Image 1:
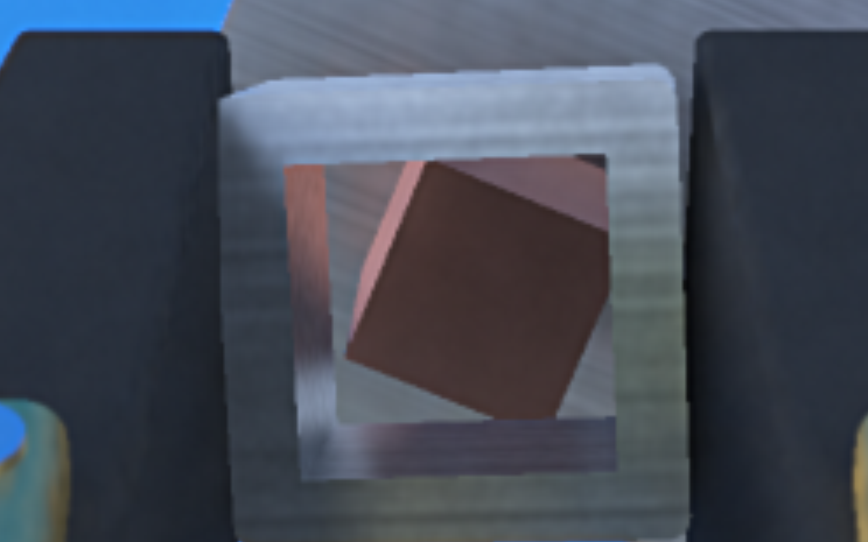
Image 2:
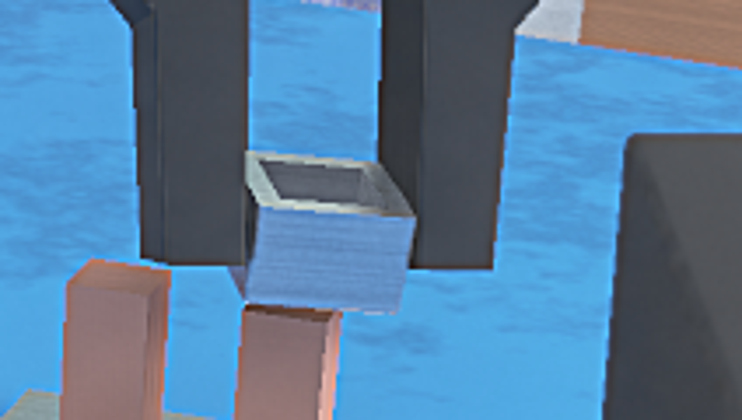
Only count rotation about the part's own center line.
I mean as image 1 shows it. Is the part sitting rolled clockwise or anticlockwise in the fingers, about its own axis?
Anticlockwise
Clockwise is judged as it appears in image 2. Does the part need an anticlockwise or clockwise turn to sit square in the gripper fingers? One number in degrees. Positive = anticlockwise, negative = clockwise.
-2.5
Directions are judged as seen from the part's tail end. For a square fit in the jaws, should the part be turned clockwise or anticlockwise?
Clockwise
